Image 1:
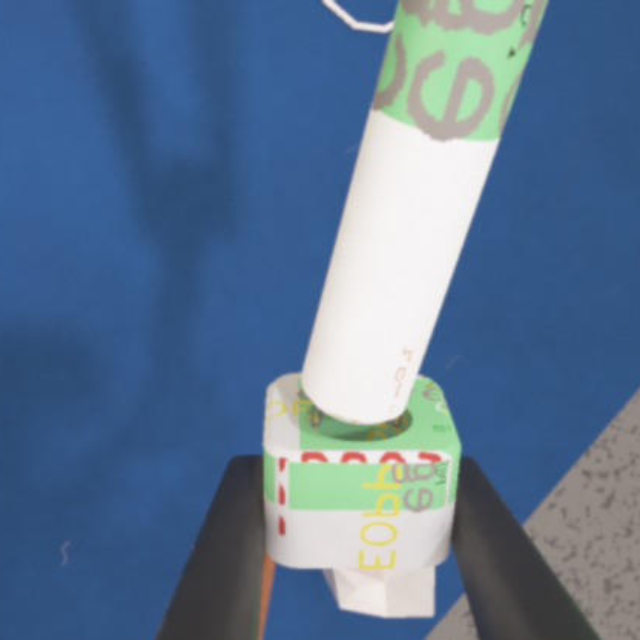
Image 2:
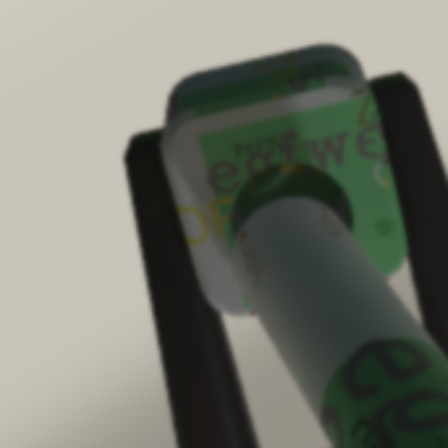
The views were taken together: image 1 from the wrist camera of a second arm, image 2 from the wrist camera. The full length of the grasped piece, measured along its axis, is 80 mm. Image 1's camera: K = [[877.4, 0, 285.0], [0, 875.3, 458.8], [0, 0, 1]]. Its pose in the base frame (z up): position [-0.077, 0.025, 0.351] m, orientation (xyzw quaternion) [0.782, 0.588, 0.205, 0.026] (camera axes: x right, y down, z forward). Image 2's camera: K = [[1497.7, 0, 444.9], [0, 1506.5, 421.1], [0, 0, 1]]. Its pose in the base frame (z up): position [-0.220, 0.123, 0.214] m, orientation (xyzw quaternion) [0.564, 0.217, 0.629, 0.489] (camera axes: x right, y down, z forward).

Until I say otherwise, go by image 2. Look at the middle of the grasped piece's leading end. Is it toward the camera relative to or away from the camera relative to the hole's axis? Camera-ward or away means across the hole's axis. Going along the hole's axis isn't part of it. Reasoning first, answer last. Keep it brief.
Image 2: tip at (286, 248), hole at (292, 221)
Image 1: tip at (350, 399), hole at (358, 416)
Let g be the gap along the axis, d the offset away from image 2's camera, and s the offset to the right in image 2
s ≈ -1.2 mm
In image 2 it looks 3.2 mm out along the axis: 0.33 g + 0.94 d + 0.01 s = 3.2
In image 1 it looks 2.4 mm out along the axis: 0.9 g - 0.44 d - 0.02 s = 2.4
Solving: g = 3.7 mm, d = 2.1 mm
Answer: away
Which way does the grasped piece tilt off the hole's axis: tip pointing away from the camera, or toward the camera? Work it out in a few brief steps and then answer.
Tip at (286, 248)
30 mm back along its center line: (360, 359)
If it were straight, that would be at (298, 344)
The difference has a component of 25.2 px away from the camera
At about 8.31 px/mm, that's 25.2 / 8.31 = 3.0 mm
Its tail end leans asin(3.0 / 30) = 6° that way, so its tip points toward the camera
Answer: toward
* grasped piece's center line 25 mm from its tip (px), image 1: (400, 235)
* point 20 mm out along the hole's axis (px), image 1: (364, 284)
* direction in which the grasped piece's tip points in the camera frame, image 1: [-0.21, 0.78, 0.59]
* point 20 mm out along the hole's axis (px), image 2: (300, 279)
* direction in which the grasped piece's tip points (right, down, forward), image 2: [-0.36, -0.50, 0.79]
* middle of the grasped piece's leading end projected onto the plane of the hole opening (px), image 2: (285, 238)
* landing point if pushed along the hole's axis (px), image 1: (349, 422)
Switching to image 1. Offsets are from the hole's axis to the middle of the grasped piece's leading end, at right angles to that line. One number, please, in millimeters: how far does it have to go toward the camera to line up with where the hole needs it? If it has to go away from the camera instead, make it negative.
-2.1 mm
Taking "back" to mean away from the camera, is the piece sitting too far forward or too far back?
too far forward
